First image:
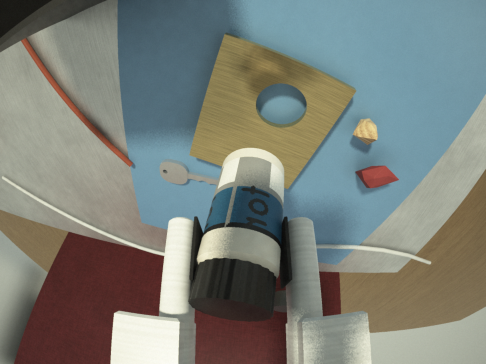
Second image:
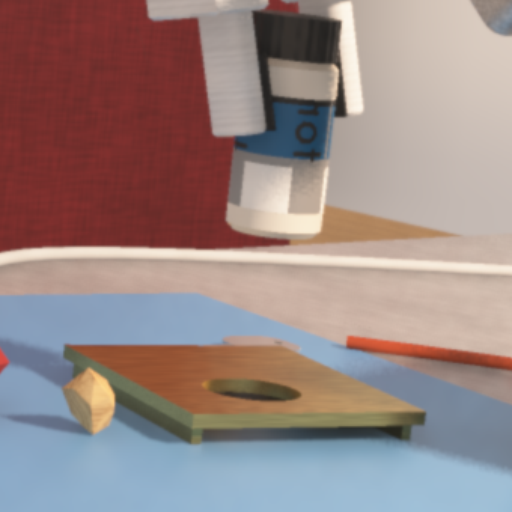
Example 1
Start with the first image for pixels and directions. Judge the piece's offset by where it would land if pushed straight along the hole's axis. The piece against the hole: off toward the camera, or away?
away

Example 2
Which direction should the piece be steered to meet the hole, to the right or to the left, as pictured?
It should be steered to the right.

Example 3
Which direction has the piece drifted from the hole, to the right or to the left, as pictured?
It has drifted to the left.
